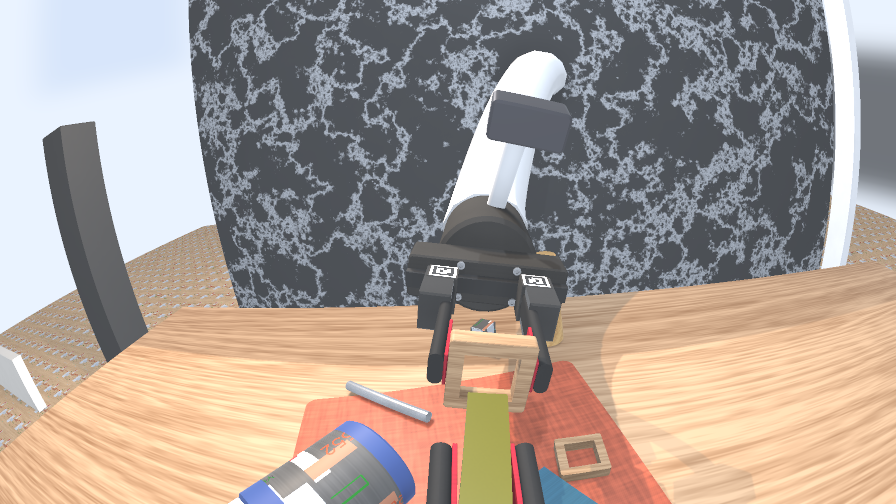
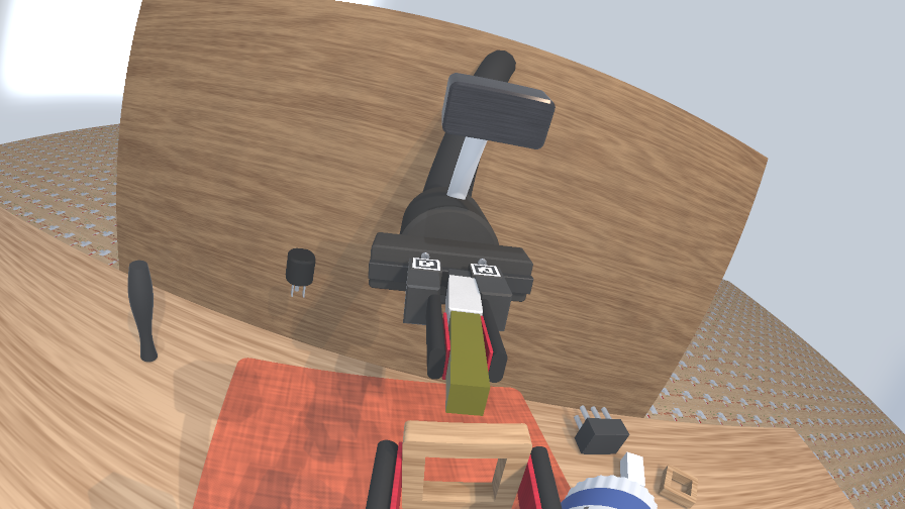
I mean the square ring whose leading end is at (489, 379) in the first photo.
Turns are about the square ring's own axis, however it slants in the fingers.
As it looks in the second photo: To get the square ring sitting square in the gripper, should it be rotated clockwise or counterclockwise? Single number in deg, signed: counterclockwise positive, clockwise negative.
0

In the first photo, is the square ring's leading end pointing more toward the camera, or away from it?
toward

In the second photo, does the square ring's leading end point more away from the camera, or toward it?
away
